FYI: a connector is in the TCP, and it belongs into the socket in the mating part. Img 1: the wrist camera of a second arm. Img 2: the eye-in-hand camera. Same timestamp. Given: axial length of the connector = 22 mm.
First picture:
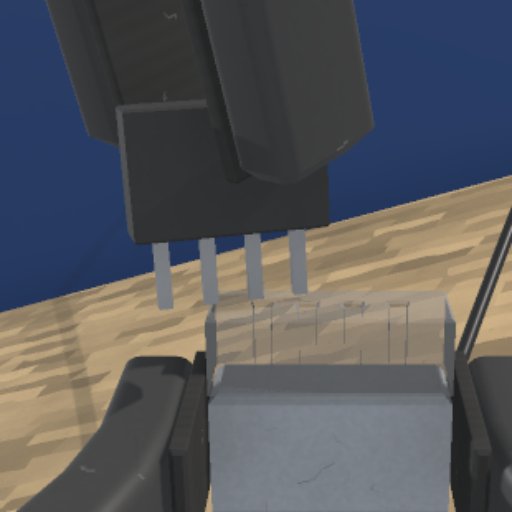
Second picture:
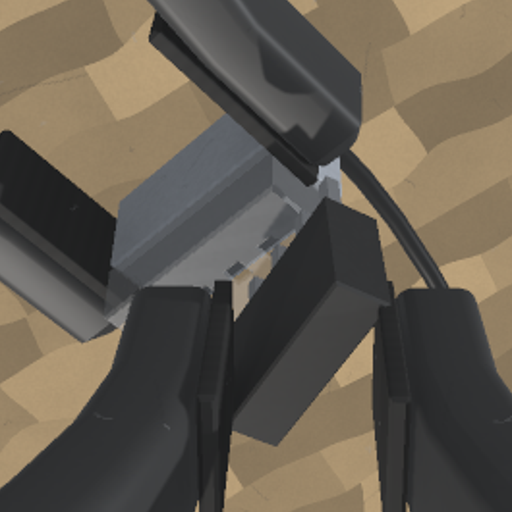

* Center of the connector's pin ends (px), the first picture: (233, 300)
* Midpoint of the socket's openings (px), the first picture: (330, 303)
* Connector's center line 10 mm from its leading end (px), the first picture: (227, 211)
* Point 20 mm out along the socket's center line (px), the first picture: (330, 122)
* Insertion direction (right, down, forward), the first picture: [0.00, 0.94, 0.35]
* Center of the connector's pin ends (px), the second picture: (291, 234)
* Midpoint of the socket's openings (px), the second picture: (222, 285)
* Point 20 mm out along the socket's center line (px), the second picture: (217, 411)
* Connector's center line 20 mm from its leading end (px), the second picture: (303, 357)
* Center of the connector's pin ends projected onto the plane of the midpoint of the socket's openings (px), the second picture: (291, 231)
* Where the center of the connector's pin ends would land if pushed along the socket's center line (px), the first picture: (233, 304)
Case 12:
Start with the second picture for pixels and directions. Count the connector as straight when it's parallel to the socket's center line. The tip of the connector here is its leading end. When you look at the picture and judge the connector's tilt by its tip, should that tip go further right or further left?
The tip should go further right.
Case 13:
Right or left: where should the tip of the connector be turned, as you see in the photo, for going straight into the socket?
right
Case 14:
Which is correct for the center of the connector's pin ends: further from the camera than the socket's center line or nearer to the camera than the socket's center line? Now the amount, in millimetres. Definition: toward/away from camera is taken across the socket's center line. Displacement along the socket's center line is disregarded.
Nearer, 8 mm
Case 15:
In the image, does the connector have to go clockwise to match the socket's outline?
Yes.
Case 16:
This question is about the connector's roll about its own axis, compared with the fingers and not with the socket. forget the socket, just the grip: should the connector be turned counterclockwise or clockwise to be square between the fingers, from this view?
counterclockwise
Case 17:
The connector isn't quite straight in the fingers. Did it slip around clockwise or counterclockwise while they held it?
It slipped around clockwise, 31 degrees.
